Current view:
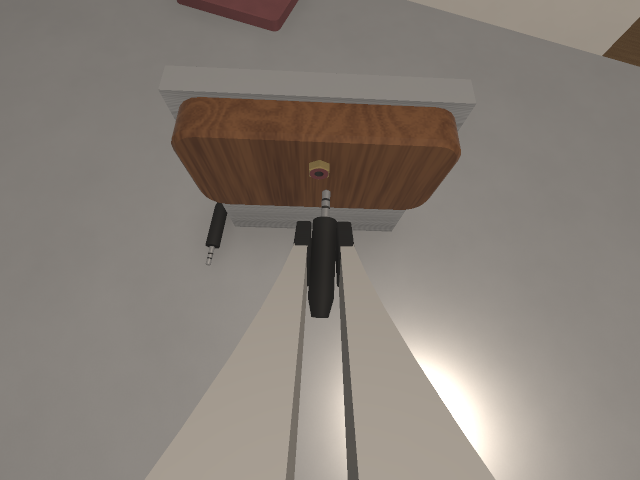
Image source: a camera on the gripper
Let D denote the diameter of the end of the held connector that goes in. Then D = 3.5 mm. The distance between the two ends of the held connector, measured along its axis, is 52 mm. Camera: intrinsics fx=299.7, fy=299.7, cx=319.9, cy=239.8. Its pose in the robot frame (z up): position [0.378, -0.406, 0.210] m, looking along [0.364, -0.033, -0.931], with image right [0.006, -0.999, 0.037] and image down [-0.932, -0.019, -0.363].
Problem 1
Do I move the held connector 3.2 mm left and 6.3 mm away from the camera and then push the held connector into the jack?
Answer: No. That move goes the wrong way. Move the held connector 3.2 mm left and 6.3 mm toward the camera. Then slide it straight in.
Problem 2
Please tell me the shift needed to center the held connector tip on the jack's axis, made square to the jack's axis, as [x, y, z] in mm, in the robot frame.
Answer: [0.0, 3.4, 6.1]
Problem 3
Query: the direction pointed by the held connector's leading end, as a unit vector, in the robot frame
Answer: [1.00, -0.05, 0.03]
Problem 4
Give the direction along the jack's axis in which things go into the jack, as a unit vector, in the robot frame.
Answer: [1.00, -0.01, 0.00]
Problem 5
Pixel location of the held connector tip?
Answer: (326, 191)
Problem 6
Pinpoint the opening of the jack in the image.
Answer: (319, 174)
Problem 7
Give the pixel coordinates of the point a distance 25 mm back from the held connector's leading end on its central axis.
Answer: (323, 246)
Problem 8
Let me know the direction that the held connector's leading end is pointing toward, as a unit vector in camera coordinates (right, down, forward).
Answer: [0.05, -0.94, 0.33]
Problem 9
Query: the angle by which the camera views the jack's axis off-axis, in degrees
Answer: 56°
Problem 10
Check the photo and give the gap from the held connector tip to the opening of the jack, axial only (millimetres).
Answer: 4.3 mm
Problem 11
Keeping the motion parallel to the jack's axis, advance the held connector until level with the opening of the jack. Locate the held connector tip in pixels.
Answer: (326, 182)
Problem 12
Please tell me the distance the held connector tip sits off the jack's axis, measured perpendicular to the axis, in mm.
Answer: 7.0 mm
